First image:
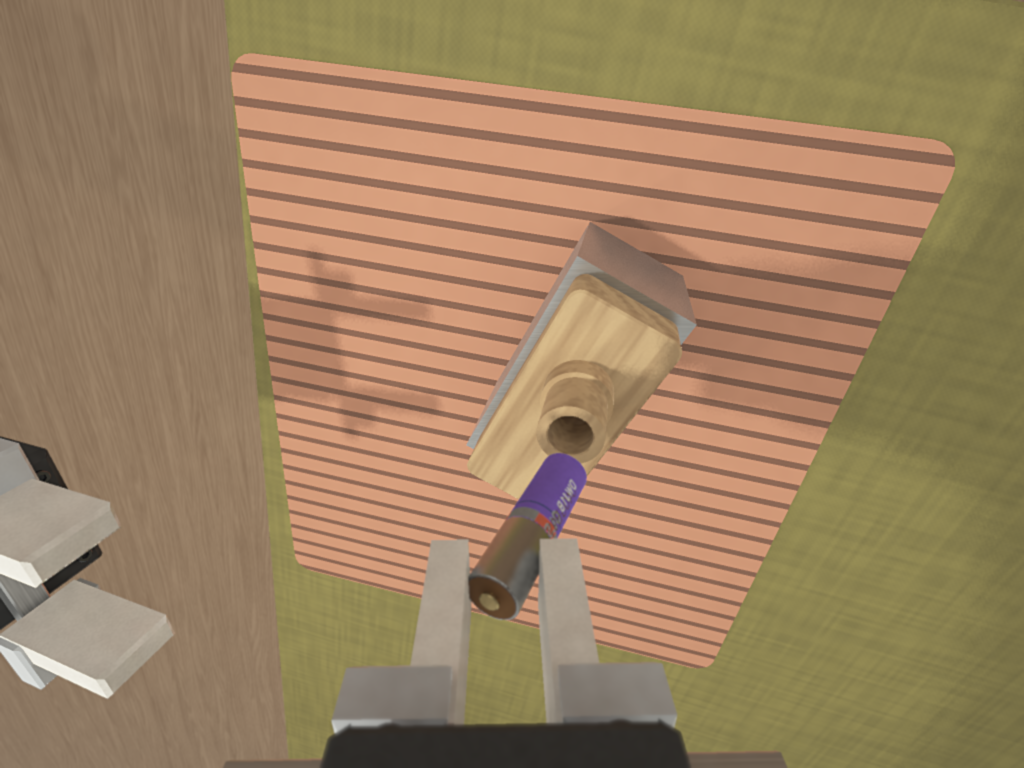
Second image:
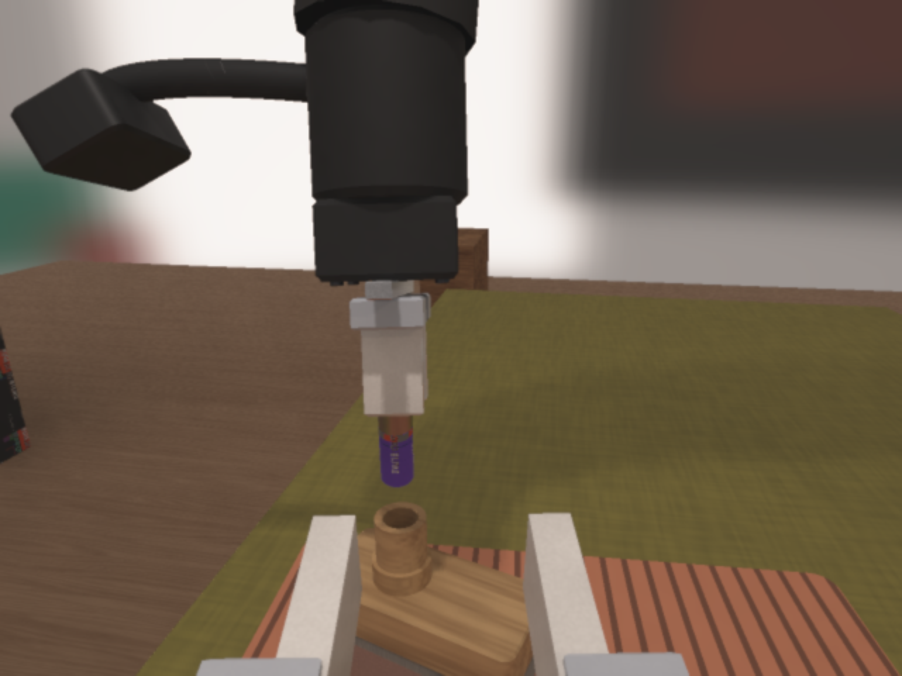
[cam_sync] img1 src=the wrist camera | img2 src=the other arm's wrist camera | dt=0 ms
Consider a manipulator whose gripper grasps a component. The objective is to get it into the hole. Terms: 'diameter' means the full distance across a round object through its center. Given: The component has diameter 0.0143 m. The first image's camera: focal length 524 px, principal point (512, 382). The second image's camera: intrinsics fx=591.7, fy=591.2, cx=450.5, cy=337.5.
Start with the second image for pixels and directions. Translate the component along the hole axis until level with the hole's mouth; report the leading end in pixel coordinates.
(398, 516)
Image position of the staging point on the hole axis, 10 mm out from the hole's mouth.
(399, 497)
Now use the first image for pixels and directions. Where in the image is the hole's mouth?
(570, 436)
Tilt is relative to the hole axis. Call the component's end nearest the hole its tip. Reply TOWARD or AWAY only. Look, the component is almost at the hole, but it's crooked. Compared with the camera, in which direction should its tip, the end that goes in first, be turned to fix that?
AWAY
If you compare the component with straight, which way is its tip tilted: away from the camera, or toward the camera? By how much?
Toward the camera, 3 degrees
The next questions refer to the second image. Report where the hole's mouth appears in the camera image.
(400, 517)
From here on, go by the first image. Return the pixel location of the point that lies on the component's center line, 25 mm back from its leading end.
(533, 526)
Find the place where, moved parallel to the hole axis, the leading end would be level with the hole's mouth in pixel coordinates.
(571, 434)
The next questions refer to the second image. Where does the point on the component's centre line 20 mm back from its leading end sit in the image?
(396, 441)
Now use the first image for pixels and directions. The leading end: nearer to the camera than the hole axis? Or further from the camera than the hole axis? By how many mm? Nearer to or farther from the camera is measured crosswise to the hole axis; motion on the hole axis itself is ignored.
0.8 mm nearer
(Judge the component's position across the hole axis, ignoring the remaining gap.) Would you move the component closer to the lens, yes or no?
No
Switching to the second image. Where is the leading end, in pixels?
(397, 475)
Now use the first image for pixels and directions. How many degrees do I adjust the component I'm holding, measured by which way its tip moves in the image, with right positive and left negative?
-13°
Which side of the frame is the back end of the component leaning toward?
Left
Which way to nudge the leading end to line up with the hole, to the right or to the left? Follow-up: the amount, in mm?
0.4 mm left
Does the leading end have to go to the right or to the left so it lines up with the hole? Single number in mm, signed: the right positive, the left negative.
-0.4
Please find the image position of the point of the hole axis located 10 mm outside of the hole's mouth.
(566, 453)
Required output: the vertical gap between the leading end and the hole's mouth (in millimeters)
20.9
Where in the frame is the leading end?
(564, 471)
